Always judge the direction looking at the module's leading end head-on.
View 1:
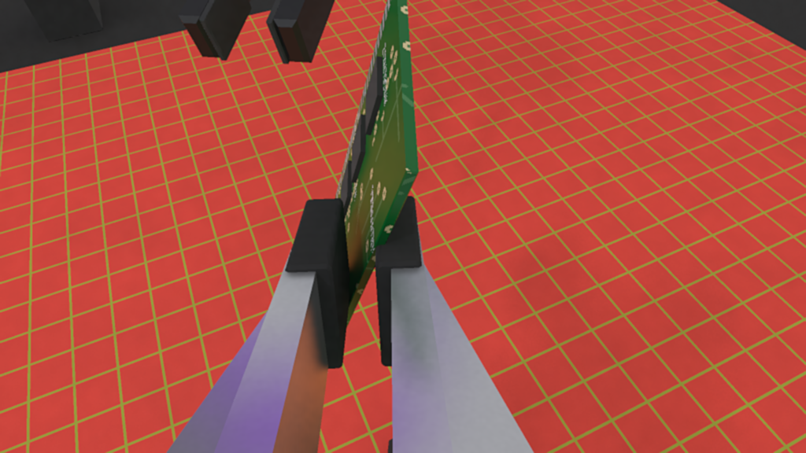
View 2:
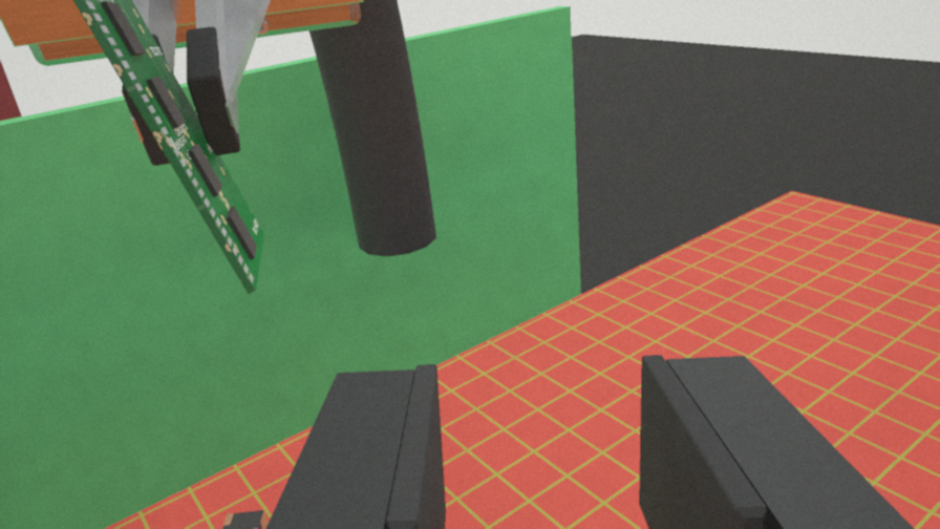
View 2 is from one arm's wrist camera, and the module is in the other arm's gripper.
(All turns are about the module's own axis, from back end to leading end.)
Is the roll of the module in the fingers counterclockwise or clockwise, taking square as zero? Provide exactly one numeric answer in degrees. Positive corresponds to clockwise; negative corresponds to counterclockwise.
-16
